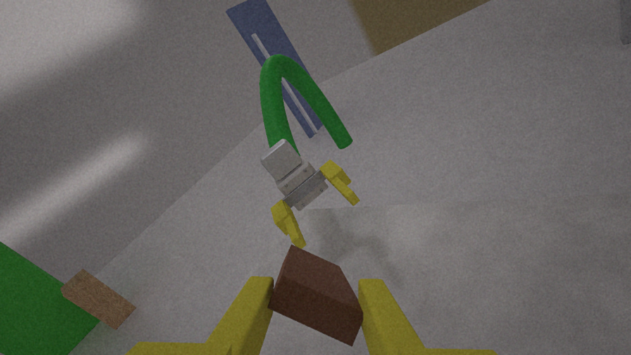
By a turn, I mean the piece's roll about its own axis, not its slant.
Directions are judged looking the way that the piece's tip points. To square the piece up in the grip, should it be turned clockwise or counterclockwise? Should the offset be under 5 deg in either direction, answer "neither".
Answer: Counterclockwise
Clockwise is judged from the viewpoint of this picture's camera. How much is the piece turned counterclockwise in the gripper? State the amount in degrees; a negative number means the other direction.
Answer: -23
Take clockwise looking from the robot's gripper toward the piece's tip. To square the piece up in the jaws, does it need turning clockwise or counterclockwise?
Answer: Counterclockwise
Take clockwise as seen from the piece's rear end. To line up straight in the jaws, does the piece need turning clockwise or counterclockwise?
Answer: Counterclockwise
